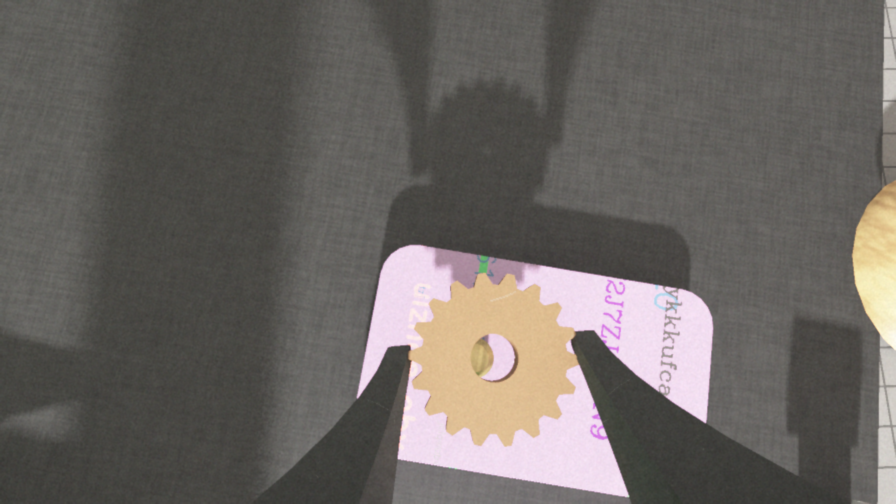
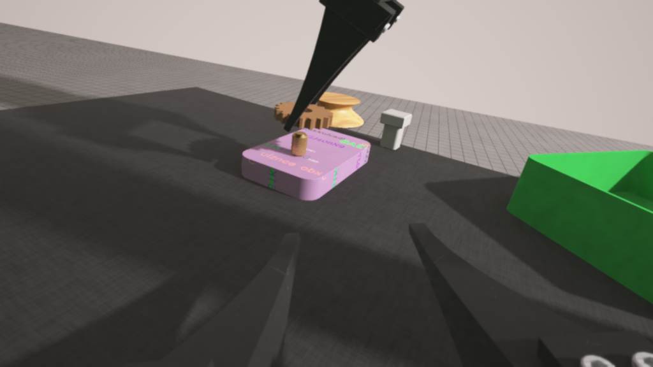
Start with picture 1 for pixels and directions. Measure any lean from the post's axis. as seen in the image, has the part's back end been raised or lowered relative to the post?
it's been lowered.

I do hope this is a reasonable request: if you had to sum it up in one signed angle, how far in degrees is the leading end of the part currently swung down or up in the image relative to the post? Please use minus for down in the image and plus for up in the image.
+2°

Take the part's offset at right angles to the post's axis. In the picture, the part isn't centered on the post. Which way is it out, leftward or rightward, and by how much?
Rightward, 4.1 mm

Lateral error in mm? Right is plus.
4.1 mm
